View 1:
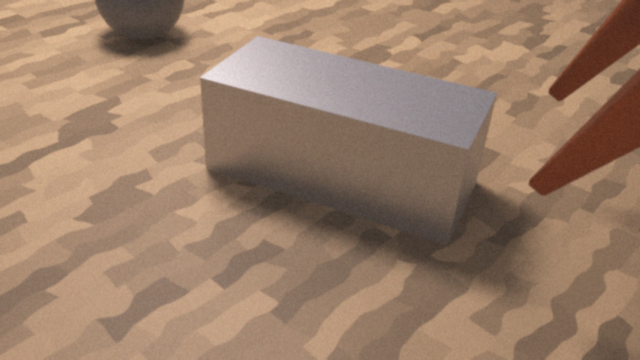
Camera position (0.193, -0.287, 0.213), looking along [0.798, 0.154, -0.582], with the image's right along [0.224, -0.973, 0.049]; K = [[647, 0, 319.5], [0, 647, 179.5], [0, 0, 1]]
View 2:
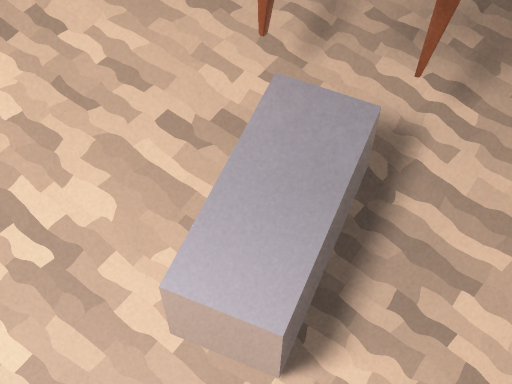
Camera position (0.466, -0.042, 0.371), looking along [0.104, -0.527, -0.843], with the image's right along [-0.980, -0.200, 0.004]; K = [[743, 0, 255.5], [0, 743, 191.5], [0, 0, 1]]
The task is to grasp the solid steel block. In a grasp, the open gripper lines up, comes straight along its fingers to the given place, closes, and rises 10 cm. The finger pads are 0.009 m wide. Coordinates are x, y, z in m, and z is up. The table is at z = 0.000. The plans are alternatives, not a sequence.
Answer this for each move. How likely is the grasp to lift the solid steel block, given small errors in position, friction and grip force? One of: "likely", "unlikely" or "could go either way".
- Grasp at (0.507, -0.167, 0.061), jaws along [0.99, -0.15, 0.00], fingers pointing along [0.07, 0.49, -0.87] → unlikely
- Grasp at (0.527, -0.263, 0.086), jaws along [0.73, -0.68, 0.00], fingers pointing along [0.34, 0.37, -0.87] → unlikely
